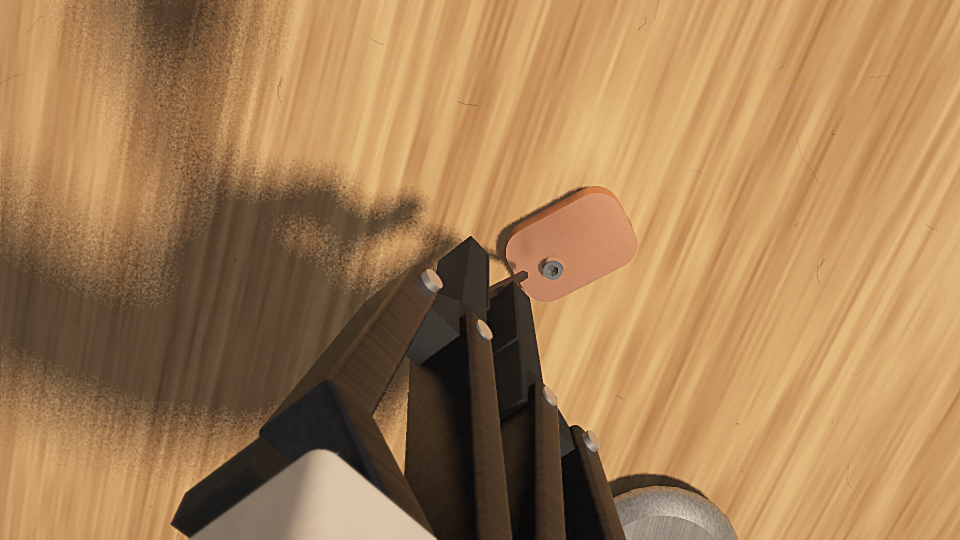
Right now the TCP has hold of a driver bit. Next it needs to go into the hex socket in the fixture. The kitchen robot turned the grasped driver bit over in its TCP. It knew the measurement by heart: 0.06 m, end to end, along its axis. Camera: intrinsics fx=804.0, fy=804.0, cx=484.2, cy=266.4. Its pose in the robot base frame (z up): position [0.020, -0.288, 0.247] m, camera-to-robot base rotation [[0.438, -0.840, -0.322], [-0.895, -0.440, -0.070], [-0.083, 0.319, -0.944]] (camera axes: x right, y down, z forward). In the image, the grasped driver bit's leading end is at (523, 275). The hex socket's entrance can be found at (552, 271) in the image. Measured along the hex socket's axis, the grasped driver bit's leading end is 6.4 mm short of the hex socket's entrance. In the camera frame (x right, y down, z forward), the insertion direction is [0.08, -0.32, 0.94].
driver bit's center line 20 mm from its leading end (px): (512, 281)
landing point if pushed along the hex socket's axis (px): (524, 268)
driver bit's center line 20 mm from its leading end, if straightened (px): (521, 298)
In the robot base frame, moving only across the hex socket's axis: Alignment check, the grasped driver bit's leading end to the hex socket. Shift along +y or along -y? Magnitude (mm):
8.3 mm -y
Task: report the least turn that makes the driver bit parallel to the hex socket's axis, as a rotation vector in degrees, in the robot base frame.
[13, -9, 0]
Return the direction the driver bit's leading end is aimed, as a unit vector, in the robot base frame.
[-0.16, -0.23, -0.96]
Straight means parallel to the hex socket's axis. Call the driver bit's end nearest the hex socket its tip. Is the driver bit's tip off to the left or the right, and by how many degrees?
The right, 8°
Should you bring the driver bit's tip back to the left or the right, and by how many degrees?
The left, 8°
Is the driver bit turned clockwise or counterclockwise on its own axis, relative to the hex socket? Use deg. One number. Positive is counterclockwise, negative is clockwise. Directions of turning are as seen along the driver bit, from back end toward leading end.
+9
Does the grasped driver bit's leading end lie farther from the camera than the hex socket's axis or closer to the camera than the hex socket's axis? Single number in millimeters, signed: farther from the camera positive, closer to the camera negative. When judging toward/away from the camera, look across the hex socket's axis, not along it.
-0.2
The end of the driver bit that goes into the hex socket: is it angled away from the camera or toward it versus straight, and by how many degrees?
Away from the camera, 14°
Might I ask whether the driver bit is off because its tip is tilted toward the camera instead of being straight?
No
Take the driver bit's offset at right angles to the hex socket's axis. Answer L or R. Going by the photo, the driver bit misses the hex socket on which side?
L
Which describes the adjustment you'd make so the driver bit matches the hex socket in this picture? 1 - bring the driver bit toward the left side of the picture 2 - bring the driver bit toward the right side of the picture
2
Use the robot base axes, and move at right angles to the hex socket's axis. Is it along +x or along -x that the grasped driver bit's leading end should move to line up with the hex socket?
+x
